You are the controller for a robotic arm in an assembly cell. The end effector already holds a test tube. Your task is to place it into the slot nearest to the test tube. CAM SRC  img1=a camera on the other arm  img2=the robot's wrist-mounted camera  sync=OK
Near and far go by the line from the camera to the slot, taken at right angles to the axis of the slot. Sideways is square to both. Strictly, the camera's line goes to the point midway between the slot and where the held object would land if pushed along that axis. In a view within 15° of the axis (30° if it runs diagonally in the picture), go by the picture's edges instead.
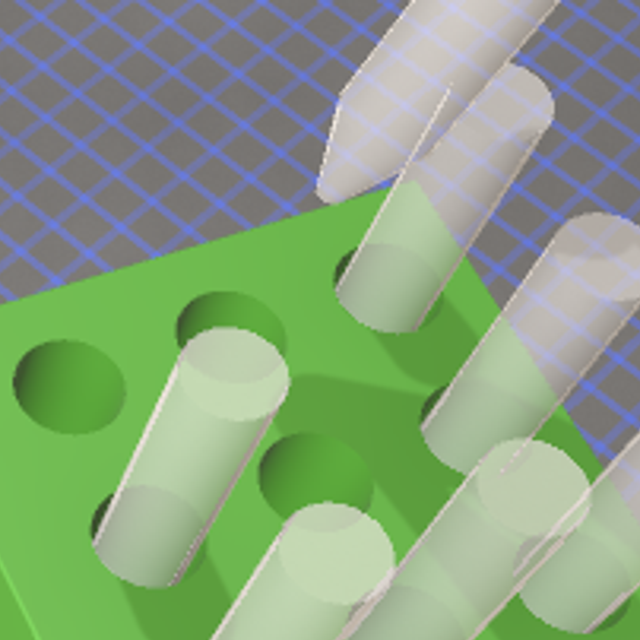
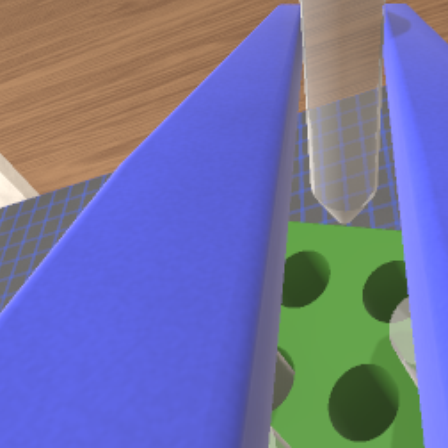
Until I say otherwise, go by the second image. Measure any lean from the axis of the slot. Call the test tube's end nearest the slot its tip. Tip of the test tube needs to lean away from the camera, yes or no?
No
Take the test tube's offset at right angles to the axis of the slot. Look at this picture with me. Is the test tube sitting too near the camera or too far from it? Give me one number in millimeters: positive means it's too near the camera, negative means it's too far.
+3.3 mm
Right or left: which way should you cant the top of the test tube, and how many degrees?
Left, 16 degrees
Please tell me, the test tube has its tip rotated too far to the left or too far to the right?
Too far to the left.
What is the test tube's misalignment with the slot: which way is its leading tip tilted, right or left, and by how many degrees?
Left, 16 degrees
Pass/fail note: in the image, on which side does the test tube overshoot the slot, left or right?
Left
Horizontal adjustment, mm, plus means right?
1.8 mm
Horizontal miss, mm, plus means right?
-1.8 mm
